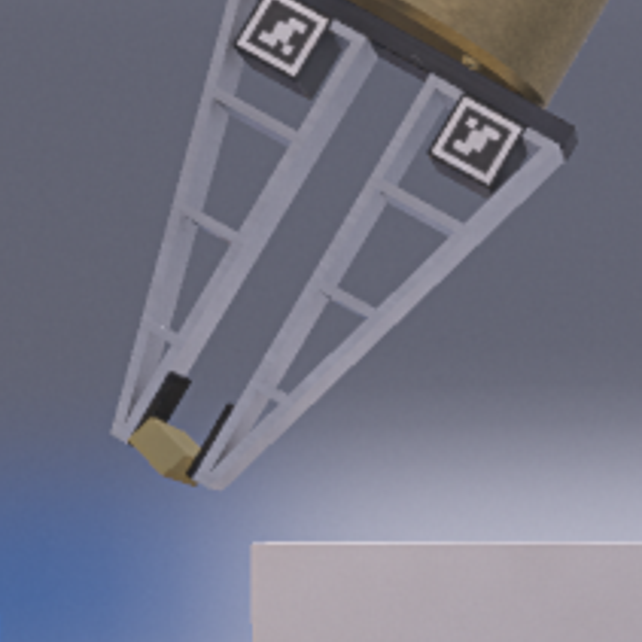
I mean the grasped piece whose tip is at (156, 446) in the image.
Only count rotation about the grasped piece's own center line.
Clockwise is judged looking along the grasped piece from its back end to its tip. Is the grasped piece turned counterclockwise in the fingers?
yes
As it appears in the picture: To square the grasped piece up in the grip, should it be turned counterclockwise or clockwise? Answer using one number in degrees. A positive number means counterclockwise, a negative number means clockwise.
17.5
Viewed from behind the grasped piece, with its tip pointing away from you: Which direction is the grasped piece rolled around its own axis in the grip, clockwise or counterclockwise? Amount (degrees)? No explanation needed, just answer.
17.5 degrees counterclockwise
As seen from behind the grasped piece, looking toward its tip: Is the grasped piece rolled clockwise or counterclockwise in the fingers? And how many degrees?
17.5 degrees counterclockwise
